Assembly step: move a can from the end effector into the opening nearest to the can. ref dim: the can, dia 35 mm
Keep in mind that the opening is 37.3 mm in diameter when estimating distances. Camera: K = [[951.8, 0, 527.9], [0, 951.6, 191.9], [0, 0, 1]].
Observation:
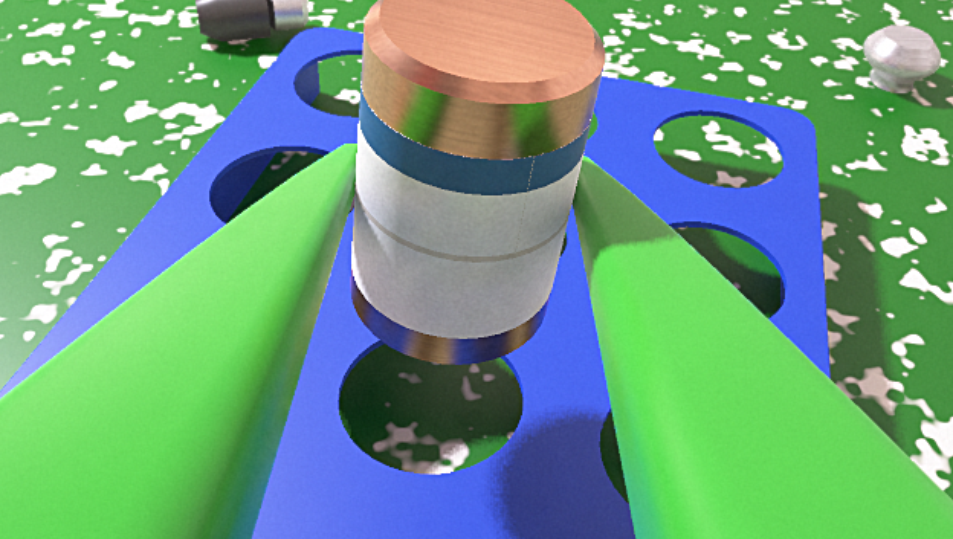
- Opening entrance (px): [432, 395]
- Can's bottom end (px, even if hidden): [449, 296]
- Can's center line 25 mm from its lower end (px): [464, 188]
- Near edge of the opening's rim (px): [428, 474]
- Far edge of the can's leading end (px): [450, 239]
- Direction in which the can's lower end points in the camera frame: [-0.15, 0.77, 0.62]
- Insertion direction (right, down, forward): [-0.08, 0.78, 0.62]
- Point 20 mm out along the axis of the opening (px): [433, 326]
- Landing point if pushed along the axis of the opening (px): [444, 407]
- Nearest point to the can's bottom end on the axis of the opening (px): [434, 284]
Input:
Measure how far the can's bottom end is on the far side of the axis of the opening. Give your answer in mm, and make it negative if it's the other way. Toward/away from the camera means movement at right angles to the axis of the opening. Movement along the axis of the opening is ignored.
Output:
-3
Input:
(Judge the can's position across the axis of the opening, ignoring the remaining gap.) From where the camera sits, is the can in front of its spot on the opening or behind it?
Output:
in front
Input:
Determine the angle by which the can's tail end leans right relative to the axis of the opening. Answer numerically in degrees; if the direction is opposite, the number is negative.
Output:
4
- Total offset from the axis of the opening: 4 mm
